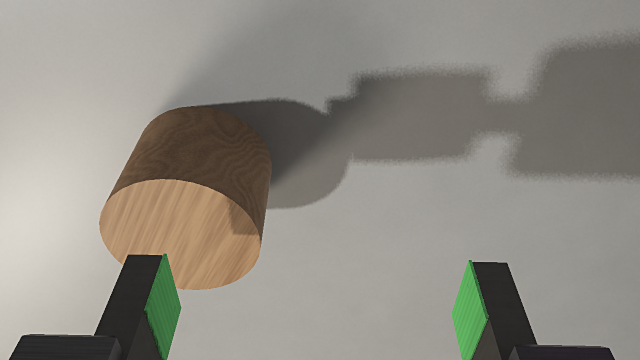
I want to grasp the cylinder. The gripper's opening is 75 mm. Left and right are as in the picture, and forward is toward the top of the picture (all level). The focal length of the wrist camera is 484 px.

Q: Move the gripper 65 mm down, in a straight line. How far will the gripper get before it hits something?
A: About 27 mm

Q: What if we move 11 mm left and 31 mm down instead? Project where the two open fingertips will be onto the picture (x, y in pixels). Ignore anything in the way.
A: [162, 203] and [402, 208]
